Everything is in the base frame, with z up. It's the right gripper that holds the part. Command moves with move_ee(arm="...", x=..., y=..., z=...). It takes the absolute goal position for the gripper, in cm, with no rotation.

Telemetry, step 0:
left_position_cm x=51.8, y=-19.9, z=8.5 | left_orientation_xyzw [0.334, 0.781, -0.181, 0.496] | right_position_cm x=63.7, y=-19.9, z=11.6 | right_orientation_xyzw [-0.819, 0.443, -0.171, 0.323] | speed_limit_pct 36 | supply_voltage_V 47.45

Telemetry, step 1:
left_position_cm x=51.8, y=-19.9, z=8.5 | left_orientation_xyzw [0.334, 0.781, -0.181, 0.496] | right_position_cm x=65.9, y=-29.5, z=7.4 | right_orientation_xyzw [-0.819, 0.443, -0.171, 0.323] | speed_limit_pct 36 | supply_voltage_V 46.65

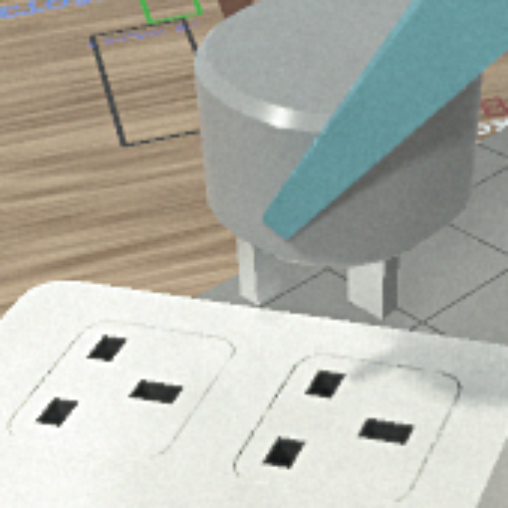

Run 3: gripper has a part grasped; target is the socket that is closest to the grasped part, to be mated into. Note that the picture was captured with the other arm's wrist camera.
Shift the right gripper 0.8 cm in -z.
move_ee(arm="right", x=65.9, y=-29.5, z=6.6)
